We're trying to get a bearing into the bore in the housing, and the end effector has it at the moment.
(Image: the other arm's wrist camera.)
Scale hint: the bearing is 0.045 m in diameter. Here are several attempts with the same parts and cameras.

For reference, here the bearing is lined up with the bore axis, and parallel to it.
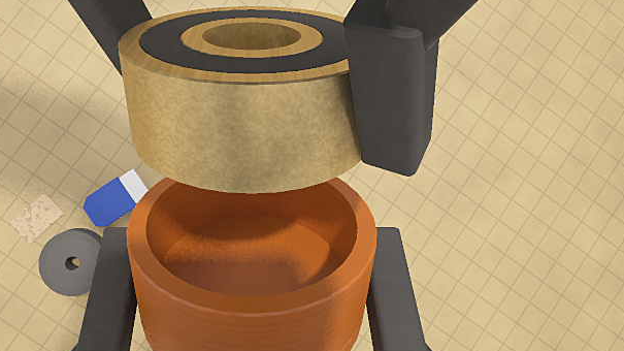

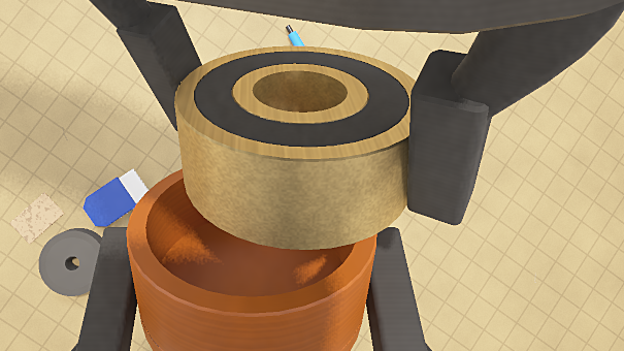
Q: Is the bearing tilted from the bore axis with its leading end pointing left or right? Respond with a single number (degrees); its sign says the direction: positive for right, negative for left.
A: 0
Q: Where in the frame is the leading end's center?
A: (295, 168)
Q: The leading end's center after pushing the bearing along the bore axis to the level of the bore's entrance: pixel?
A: (292, 217)
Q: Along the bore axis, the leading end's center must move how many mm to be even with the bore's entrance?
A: 12 mm

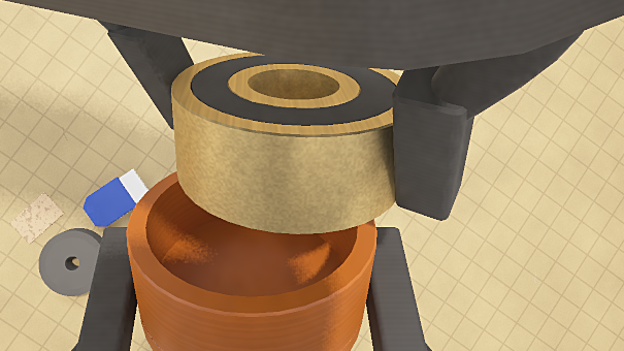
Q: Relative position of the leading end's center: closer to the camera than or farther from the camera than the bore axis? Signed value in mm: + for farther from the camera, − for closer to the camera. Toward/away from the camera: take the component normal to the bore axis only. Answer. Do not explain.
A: 1
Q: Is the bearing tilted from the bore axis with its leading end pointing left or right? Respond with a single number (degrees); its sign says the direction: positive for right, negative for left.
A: -1
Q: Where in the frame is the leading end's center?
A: (288, 165)
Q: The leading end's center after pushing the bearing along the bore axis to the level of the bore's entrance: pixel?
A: (285, 213)
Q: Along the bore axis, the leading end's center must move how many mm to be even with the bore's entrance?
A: 13 mm

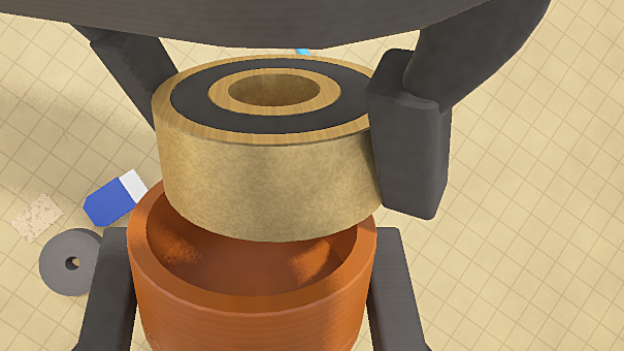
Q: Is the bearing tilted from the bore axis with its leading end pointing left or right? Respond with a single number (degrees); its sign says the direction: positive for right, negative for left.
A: 2
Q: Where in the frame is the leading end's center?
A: (274, 170)
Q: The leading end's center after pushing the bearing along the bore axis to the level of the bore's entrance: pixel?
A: (273, 216)
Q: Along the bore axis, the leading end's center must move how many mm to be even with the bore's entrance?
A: 12 mm
